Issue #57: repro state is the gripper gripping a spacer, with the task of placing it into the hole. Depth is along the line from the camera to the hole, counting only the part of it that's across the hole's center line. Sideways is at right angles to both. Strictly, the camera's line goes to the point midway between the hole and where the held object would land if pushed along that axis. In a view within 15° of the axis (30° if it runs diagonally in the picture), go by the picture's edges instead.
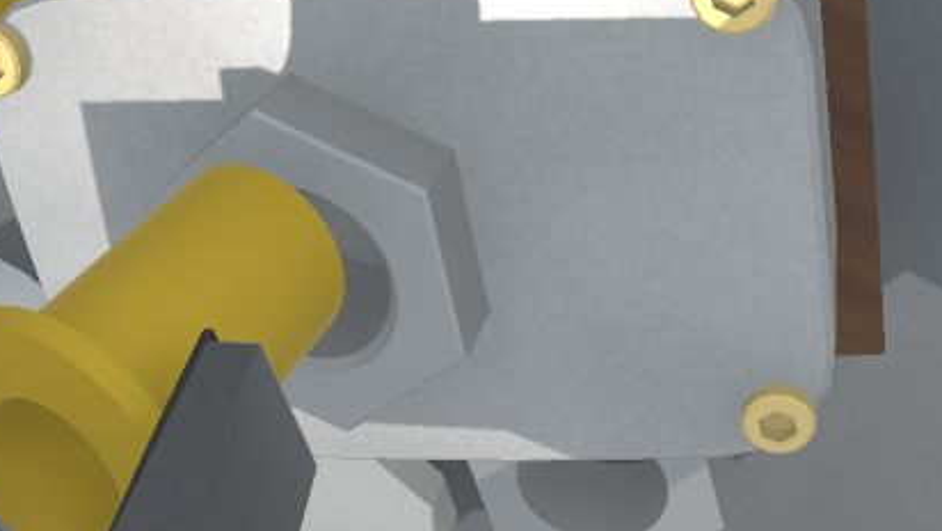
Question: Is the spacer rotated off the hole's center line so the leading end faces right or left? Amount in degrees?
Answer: 4 degrees right

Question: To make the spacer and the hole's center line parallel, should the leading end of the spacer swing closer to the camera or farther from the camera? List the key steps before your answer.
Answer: If it were straight, the spacer would be seen about 40° from end-on
It's seen about 45° from end-on
Its tail end leans 45 - 40 = 5° farther from the camera, so its leading end points closer to the camera
=> Farther

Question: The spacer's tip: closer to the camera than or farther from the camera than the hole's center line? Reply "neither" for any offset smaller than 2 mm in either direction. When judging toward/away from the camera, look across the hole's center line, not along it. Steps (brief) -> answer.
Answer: Leading end at (257, 255), hole at (298, 284)
Gap along the axis ≈ 5.5 mm
Pushed straight in, it lands at (284, 223)
Its miss has a component of 37.8 px closer to the camera
Scale that way ≈ 9.27 px/mm
Offset = 37.8 / 9.27 = 4.1 mm
=> Closer

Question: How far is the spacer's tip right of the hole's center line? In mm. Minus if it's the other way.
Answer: -4.0
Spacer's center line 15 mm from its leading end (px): (153, 362)
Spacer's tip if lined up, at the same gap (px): (272, 318)
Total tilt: 7 degrees
